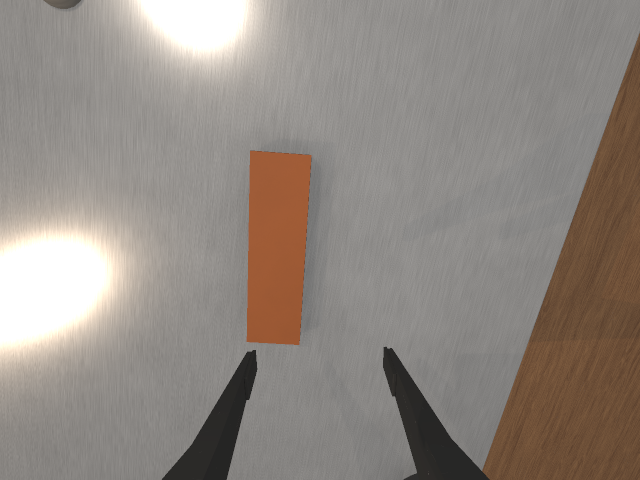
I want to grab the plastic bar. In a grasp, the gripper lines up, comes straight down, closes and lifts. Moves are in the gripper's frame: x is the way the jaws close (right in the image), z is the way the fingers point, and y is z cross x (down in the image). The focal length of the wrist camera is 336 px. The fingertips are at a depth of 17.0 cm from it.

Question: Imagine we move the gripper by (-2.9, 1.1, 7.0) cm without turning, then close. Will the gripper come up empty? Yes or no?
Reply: Yes

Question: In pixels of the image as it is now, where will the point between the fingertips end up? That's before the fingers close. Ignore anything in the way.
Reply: (279, 314)

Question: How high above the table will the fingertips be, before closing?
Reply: 2.4 cm
